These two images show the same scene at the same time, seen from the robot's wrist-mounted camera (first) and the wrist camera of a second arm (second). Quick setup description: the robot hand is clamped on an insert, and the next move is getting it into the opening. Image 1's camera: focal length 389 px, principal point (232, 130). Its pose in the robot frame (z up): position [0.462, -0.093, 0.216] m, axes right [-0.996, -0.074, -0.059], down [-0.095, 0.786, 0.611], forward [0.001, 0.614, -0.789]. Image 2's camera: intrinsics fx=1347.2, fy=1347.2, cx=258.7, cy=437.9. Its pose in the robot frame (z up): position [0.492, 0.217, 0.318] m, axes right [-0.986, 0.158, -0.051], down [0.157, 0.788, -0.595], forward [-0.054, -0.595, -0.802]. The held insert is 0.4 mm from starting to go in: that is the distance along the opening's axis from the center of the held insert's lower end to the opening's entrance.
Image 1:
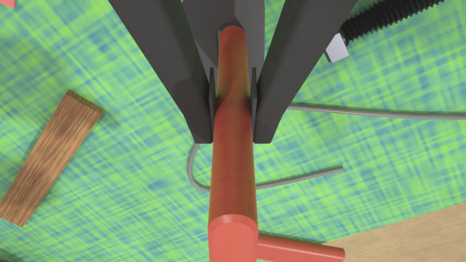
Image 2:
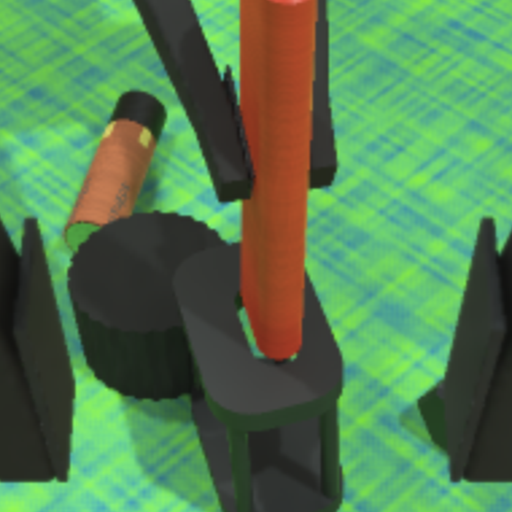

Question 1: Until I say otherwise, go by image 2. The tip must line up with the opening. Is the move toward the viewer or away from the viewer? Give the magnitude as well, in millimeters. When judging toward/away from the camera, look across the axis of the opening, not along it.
0.0 mm
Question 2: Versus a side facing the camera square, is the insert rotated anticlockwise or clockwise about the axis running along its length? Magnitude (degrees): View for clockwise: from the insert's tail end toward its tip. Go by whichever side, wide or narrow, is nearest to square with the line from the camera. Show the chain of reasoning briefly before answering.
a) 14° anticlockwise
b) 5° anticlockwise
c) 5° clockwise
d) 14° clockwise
Across its tip, its midline runs from (253, 324) to (287, 318)
Square to the camera, that would run from (253, 321) to (288, 322)
So it's rolled about 14° anticlockwise
Final answer: a
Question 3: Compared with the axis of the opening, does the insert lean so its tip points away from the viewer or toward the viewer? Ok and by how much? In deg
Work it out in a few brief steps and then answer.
If it were straight, the insert would be seen about 42° from end-on
It's seen about 43° from end-on
Its tail end leans 43 - 42 = 1° away from the viewer, so its tip points toward the viewer
Final answer: toward, 1°
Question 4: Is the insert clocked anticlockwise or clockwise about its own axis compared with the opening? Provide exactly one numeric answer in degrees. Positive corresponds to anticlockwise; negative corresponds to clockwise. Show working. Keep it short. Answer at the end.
Across its tip, its midline runs from (253, 324) to (287, 318)
Matched to the opening, that would run from (254, 325) to (287, 318)
So it's rolled about 2° clockwise
Final answer: -2
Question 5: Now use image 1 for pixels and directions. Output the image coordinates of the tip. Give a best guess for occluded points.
(232, 54)
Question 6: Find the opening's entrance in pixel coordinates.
(230, 53)
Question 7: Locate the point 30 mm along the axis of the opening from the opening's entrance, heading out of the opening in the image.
(225, 88)
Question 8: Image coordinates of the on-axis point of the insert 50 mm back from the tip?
(232, 119)
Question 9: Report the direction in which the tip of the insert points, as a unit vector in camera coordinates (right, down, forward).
[0.00, -0.61, 0.79]
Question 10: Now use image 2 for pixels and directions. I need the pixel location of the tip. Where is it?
(270, 321)
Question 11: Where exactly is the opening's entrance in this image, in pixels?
(266, 323)
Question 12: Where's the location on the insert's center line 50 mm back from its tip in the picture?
(273, 173)
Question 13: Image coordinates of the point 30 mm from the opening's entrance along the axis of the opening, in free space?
(260, 240)
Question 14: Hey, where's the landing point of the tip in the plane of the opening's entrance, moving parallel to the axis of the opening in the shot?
(270, 322)
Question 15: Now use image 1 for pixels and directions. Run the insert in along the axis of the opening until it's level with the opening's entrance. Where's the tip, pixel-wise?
(233, 53)
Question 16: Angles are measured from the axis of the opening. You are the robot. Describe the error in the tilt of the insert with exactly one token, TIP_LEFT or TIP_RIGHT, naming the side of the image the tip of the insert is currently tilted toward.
TIP_LEFT
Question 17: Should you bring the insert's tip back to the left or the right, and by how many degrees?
The right, 3°
